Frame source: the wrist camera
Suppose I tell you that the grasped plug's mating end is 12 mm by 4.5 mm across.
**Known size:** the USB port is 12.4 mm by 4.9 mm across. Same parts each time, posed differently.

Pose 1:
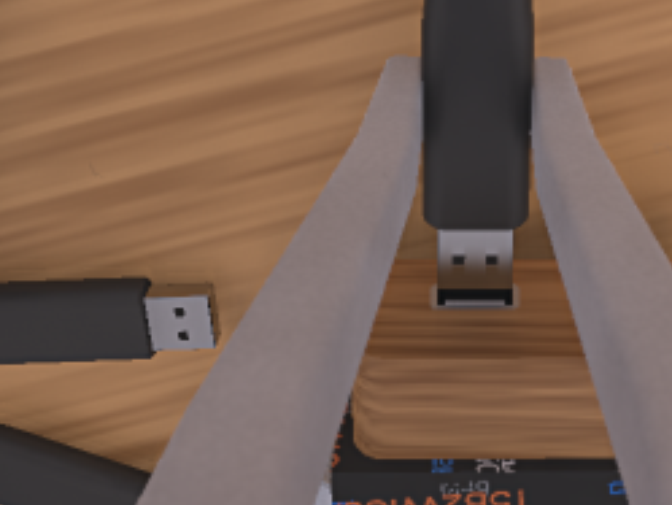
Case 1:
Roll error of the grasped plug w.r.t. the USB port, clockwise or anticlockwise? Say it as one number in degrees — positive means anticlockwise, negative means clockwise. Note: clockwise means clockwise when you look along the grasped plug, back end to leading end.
0

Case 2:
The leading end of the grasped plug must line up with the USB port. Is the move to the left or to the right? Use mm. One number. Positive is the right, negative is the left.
0

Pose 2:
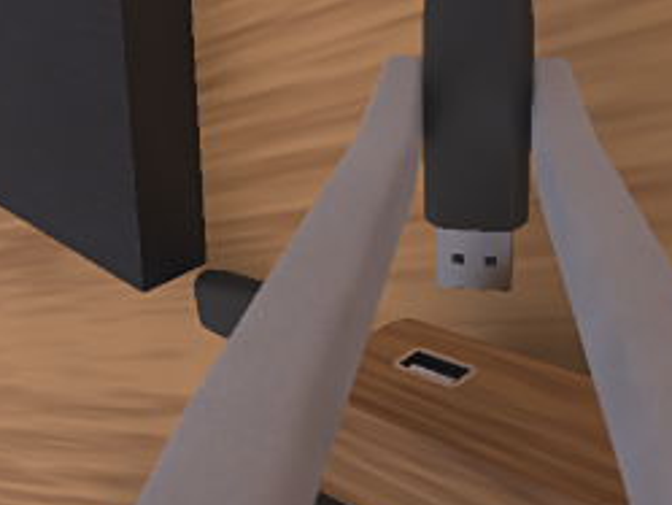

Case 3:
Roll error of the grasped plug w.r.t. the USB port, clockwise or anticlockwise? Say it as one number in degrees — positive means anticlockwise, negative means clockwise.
+33

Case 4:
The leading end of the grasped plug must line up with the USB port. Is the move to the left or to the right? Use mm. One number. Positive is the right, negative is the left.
-8

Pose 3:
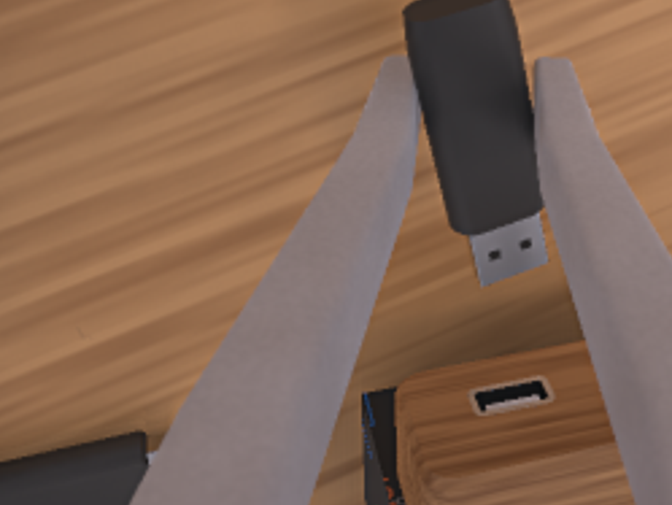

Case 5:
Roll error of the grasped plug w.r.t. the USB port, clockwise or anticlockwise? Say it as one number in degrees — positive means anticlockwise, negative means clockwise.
+1

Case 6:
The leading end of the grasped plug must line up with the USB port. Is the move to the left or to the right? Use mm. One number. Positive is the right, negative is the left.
+1

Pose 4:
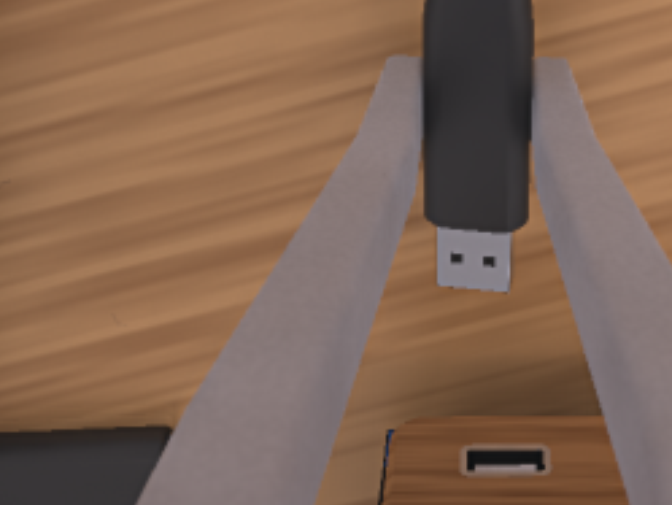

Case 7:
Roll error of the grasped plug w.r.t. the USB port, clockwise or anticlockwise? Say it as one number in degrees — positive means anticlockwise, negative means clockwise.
-10

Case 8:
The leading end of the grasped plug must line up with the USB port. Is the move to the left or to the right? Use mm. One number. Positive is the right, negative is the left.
+5

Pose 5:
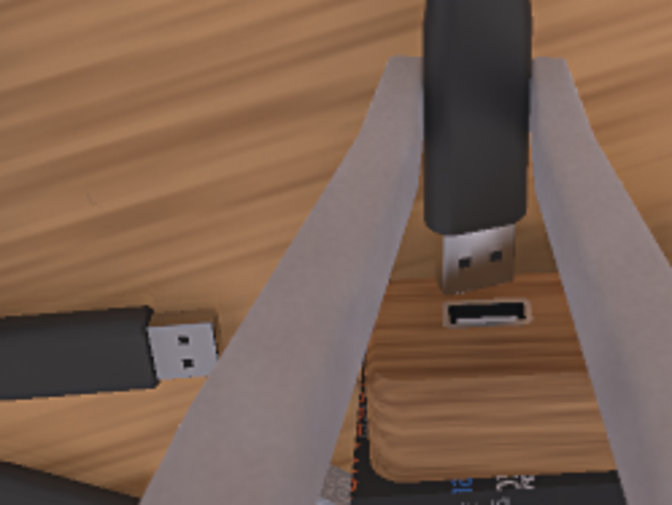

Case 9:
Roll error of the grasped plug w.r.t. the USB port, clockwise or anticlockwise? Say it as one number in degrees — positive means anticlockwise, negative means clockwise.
+18

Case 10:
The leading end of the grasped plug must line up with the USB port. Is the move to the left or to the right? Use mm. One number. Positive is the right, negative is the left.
+2

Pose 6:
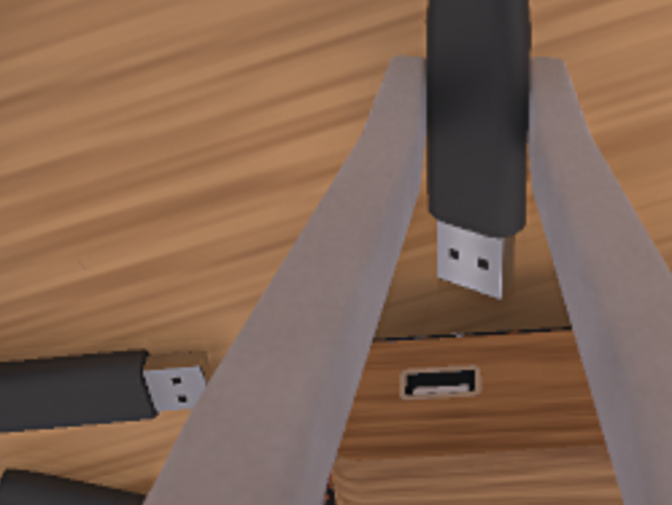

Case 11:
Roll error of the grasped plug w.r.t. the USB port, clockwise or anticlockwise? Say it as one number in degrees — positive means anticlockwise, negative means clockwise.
-31

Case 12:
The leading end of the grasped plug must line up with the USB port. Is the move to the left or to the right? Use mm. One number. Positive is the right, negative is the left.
-7

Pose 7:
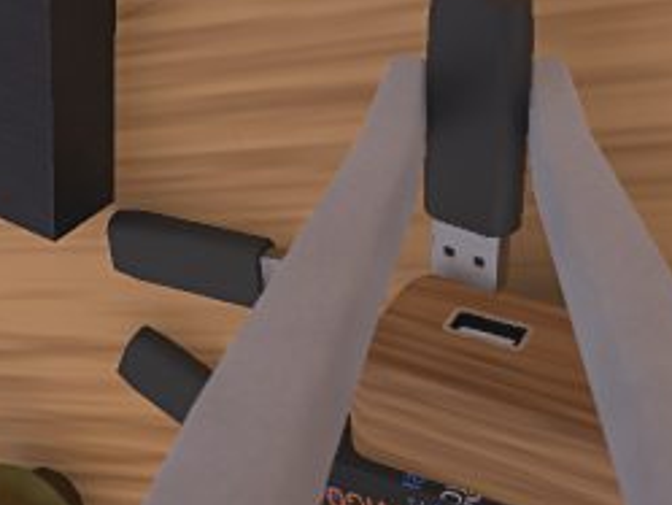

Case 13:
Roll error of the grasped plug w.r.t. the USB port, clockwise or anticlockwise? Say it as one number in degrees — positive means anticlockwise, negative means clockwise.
-4

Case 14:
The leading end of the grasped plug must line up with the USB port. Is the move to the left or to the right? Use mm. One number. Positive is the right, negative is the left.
+3

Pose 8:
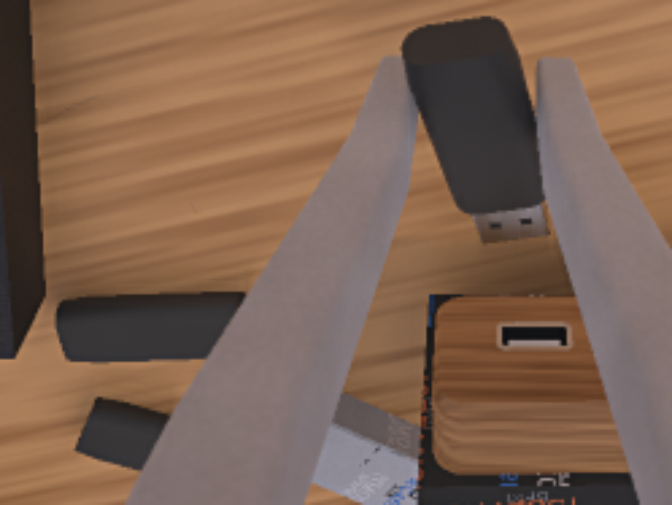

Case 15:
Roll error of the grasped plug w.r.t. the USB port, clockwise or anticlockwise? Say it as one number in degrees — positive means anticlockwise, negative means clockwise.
0

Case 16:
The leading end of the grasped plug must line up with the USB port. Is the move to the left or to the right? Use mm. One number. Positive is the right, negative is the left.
+4
